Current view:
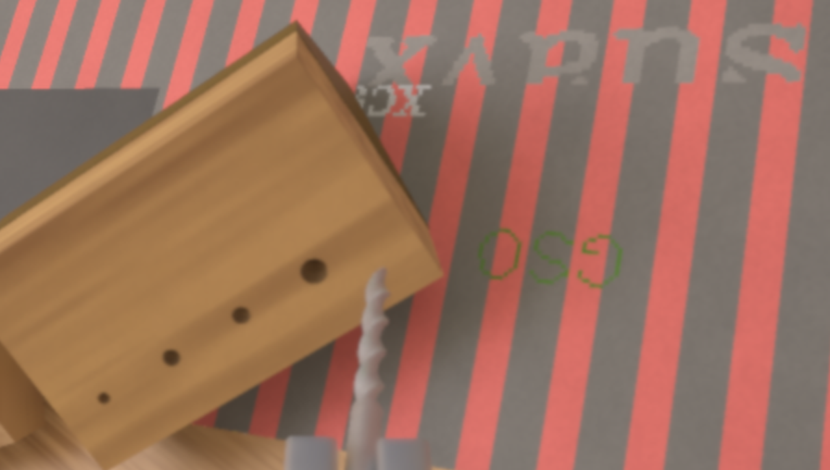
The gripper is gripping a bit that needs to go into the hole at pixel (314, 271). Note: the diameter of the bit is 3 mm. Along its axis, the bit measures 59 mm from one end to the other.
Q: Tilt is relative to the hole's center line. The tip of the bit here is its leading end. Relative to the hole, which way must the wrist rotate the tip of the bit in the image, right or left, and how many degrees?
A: Left, 6 degrees

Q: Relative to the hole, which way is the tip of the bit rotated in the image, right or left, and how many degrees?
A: Right, 6 degrees

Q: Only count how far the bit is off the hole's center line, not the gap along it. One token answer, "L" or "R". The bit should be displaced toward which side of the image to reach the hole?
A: L

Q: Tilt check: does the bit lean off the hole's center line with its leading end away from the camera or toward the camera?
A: Toward

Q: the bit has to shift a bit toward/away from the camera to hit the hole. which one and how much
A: away, 1 mm

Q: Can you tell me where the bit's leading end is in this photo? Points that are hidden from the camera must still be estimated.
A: (379, 277)

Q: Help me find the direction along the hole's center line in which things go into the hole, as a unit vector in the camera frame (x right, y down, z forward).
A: [0.09, -0.33, 0.94]

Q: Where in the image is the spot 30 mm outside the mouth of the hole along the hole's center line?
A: (318, 372)

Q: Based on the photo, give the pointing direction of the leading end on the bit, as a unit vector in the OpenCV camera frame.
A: [0.19, -0.37, 0.91]

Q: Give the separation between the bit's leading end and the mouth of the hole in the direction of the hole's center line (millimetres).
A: 7 mm

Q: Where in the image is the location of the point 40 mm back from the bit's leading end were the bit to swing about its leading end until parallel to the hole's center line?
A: (408, 435)

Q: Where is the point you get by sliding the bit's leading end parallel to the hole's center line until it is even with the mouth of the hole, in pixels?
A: (376, 258)

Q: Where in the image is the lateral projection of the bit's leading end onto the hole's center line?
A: (314, 290)

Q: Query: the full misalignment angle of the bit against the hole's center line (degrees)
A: 7°
